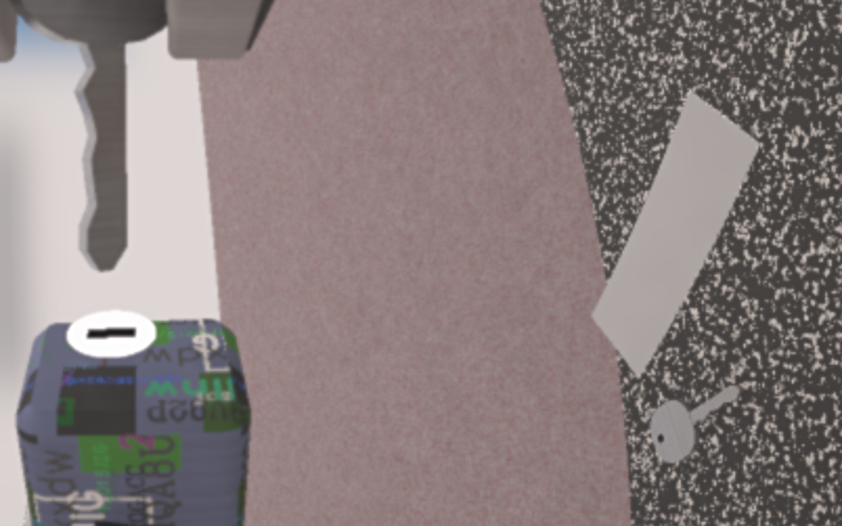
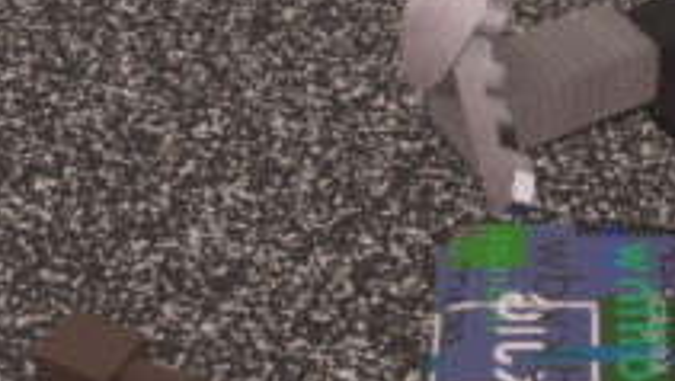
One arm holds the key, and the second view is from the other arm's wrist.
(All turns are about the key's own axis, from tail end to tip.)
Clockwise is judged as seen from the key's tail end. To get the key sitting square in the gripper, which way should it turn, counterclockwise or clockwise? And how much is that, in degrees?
Clockwise, 31.4°
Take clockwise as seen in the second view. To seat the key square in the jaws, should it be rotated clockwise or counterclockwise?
Counterclockwise
